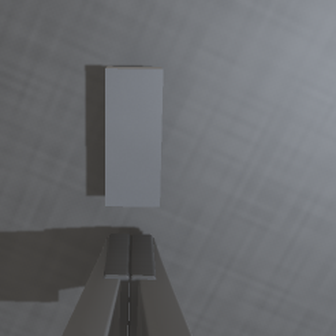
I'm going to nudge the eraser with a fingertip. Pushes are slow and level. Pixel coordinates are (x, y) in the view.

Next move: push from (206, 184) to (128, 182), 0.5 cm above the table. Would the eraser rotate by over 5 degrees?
Yes
